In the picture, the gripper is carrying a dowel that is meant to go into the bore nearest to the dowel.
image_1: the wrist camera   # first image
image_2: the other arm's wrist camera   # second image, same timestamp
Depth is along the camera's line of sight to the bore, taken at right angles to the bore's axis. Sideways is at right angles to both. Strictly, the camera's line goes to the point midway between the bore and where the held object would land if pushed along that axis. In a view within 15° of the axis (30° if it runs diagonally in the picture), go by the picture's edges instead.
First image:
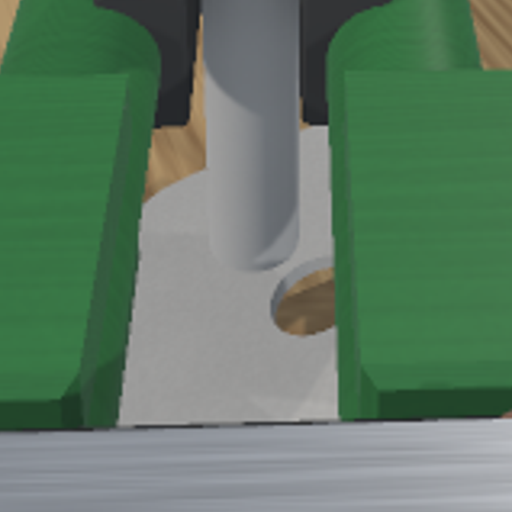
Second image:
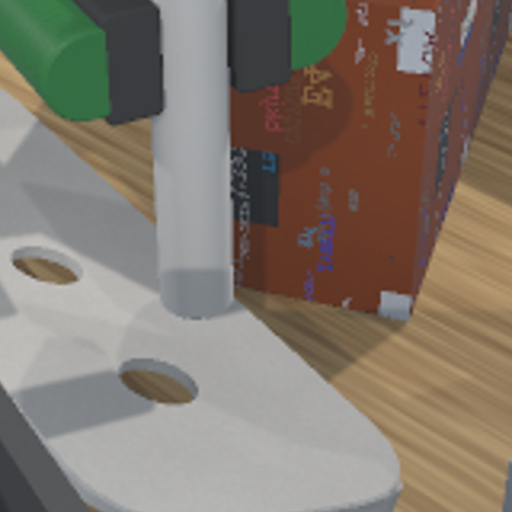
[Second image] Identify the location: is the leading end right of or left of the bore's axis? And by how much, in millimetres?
right, 1.7 mm
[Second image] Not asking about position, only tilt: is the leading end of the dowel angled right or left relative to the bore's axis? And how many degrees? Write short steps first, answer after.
Leading end at (197, 301)
30 mm back along its center line: (189, 103)
If it were straight, that would be at (261, 99)
The difference has a component of 66.4 px left
At about 7.95 px/mm, that's 66.4 / 7.95 = 8.4 mm
Its back end leans asin(8.4 / 30) = 16° that way, so its leading end points right
So: right, 16°
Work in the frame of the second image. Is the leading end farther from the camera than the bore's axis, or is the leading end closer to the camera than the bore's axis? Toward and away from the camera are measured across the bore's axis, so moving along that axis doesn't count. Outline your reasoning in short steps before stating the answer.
The second image: leading end at (197, 301), bore at (158, 380)
The first image: leading end at (254, 243), bore at (316, 294)
Let g be the gap along the axis, d the offset away from the second image's camera, and s the offset to the right in the second image
s ≈ 1.7 mm
In the second image it looks 11.7 mm out along the axis: 0.87 g + 0.49 d = 11.7
In the first image it looks 7.8 mm out along the axis: 0.73 g - 0.42 d + 0.54 s = 7.8
Solving: g = 11.5 mm, d = 3.5 mm
So: farther
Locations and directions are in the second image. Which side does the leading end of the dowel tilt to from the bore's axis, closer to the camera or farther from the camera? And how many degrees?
farther, 10°
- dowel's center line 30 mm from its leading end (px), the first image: (251, 18)
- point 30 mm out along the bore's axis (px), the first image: (225, 95)
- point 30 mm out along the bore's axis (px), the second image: (220, 184)
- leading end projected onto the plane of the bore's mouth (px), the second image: (174, 373)
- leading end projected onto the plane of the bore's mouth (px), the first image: (288, 315)
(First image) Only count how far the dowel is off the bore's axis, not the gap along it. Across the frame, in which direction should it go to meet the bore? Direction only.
right
